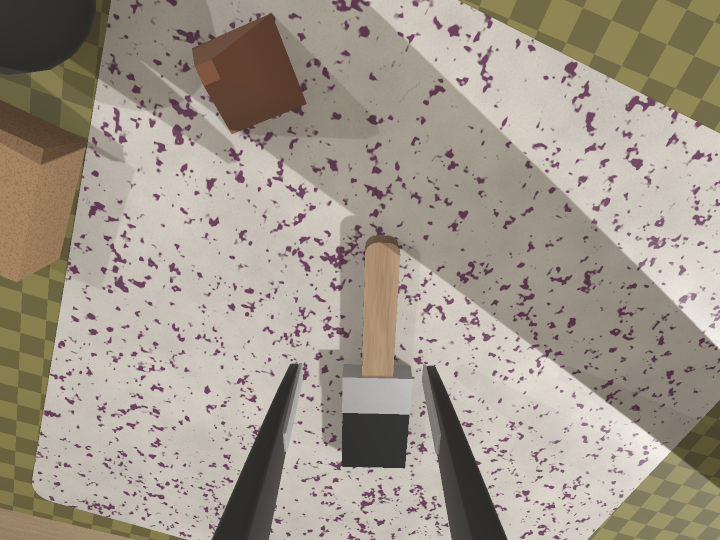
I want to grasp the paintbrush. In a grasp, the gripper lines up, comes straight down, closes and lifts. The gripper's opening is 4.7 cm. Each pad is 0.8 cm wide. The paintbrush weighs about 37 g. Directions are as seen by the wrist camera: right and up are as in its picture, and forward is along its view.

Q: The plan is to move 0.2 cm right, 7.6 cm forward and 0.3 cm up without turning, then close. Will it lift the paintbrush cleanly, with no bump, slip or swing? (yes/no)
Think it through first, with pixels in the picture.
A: Open fingertips: (324, 334) and (406, 335)
Their height above the table: 0.6 cm
Way in: clear.
The fingers overlap it by 0.6 cm from their tips.
Width at the pads: 1.8 cm
Once gripped, the pads press on it about 5° from head-on.
Weight: about 37 g
Center of mass: (376, 379), 3.0 cm horizontally from the middle of where it's gripped
The pads can hold that.
Answer: yes

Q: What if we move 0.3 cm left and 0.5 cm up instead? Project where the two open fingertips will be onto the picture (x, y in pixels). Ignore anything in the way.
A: (294, 359) and (414, 360)

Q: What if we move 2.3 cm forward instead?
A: (309, 358) and (414, 360)

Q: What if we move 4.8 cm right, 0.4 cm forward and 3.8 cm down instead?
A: (423, 463) and (540, 465)

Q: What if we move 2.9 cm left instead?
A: (229, 370) and (348, 372)

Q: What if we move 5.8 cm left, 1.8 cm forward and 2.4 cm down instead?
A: (175, 416) and (282, 418)

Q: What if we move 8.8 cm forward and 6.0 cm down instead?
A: (322, 436) and (400, 438)

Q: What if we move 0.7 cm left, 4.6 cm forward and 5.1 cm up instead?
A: (301, 247) and (395, 248)

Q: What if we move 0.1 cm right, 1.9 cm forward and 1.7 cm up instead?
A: (311, 321) and (418, 322)
